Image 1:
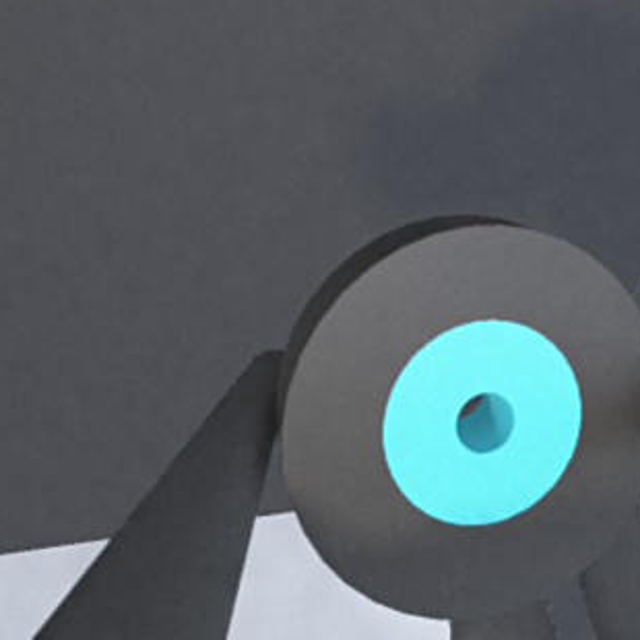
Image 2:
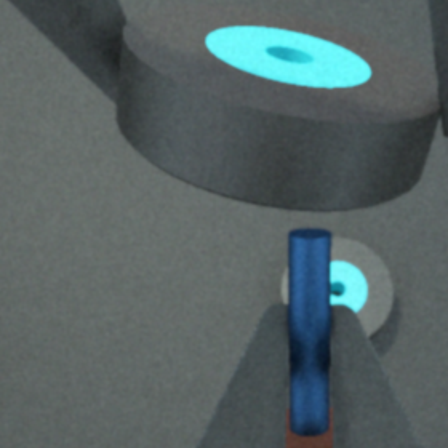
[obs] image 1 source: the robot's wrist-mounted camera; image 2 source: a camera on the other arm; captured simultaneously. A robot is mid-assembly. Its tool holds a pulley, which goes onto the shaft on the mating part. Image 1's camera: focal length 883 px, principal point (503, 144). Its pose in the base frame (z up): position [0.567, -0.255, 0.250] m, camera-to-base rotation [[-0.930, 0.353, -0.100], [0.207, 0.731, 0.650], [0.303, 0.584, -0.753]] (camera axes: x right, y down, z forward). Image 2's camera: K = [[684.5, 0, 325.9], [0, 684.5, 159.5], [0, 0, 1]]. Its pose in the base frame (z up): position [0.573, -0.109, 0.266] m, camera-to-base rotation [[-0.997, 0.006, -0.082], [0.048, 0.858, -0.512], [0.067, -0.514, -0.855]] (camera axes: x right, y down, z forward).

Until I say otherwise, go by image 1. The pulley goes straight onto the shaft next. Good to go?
No. Tilt the pulley's back end 16.1° left and 12.0° up in the image, pivoting on its leading end. Move the pulley 5.1 mm right and 1.2 mm up in the image. Then guide it straight on.

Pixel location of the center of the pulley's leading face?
(457, 390)

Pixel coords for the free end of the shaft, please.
(495, 372)

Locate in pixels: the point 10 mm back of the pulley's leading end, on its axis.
(480, 416)

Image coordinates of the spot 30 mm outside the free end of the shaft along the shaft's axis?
(502, 391)

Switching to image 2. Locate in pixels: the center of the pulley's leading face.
(273, 133)

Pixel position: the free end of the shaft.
(309, 233)

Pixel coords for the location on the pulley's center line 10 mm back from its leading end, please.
(286, 68)

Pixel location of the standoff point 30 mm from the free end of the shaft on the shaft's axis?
(310, 24)

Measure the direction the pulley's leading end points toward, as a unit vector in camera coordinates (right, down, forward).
[-0.21, 0.88, 0.42]

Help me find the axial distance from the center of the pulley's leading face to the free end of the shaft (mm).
14.6 mm

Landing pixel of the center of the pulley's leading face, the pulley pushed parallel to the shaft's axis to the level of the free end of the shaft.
(274, 232)

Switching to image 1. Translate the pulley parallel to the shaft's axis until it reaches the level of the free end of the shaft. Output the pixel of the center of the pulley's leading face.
(459, 381)

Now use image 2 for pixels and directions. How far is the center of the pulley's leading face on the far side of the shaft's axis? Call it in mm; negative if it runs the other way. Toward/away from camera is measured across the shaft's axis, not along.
0.6

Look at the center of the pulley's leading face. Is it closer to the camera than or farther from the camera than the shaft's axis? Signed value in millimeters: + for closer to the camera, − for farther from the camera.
-0.6

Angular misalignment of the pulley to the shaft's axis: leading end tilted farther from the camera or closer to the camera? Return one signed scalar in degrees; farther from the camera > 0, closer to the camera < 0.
17.1

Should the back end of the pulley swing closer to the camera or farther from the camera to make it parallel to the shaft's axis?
farther
